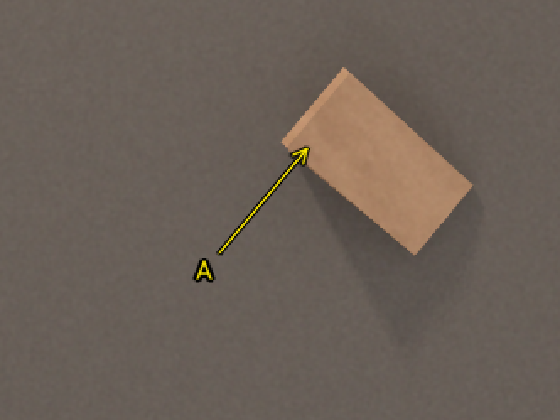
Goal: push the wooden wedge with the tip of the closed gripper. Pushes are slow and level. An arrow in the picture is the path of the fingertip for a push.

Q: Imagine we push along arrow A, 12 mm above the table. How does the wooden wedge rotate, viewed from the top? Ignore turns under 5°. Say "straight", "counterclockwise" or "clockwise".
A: clockwise
